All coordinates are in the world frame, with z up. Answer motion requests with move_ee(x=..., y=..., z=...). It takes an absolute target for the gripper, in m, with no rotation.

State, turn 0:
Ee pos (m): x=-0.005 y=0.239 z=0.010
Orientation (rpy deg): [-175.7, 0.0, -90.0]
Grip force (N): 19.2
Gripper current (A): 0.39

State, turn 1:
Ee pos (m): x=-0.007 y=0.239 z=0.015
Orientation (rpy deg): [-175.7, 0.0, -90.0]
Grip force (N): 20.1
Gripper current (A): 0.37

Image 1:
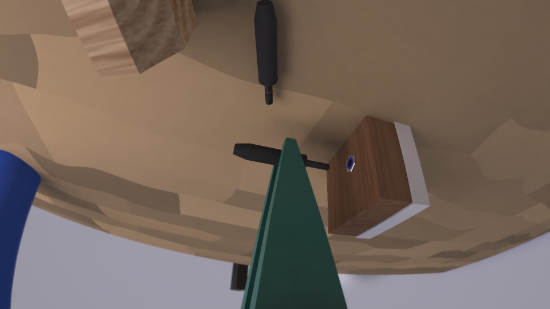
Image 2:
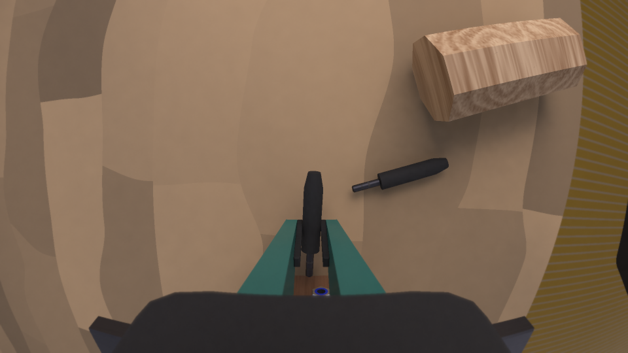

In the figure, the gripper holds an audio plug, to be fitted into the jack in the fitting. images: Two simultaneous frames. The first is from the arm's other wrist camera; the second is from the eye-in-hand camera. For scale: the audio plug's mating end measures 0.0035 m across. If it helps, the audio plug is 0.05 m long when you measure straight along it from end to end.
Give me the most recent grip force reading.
20.1 N
